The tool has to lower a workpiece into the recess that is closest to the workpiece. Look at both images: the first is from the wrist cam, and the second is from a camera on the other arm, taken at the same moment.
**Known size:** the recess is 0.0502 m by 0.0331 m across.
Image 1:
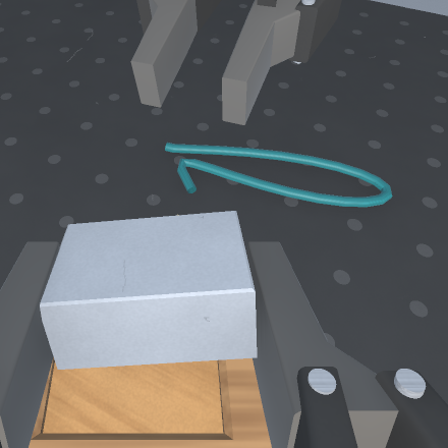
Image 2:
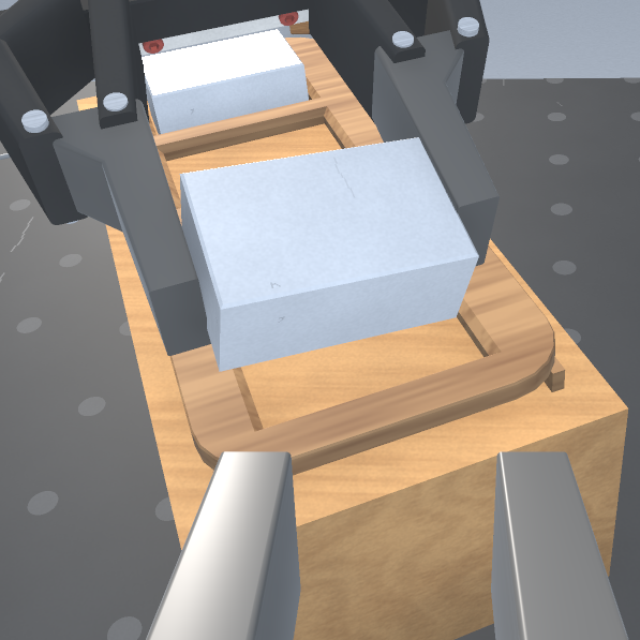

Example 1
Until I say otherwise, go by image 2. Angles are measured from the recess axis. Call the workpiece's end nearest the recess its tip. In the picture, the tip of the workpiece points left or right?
left
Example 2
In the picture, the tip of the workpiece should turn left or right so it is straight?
right
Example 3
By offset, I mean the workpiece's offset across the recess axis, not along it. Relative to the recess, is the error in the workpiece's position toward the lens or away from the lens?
Toward the lens
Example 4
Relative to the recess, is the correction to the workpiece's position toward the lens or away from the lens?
Away from the lens
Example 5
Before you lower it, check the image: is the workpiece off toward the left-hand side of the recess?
Yes
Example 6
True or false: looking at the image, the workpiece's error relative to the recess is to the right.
False
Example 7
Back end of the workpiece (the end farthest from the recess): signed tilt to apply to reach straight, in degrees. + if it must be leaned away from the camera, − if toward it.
17.5°
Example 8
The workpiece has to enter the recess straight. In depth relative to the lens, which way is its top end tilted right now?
Toward the lens
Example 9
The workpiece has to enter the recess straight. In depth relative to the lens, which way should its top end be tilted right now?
Away from the lens
